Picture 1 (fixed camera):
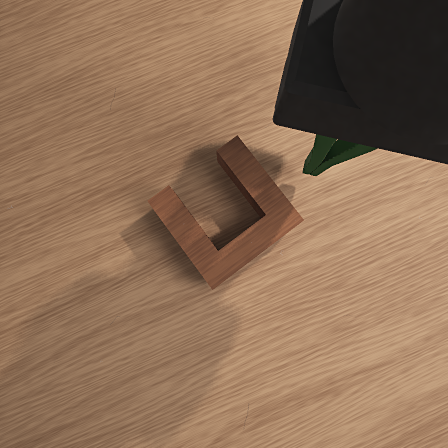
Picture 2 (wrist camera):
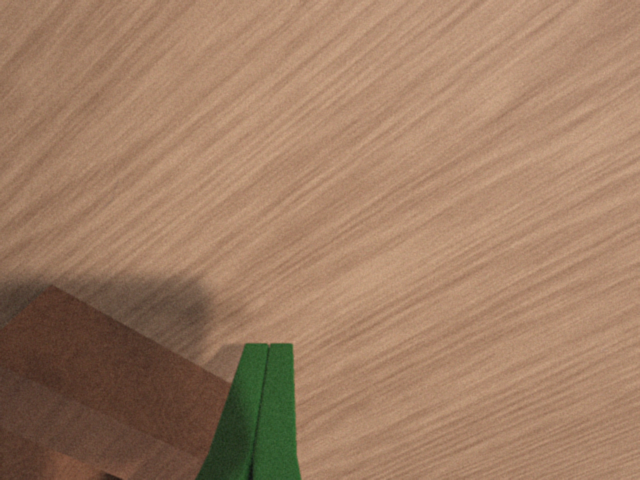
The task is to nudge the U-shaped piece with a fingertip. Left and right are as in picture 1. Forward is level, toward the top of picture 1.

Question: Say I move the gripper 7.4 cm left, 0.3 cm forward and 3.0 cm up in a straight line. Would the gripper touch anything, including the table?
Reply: No.
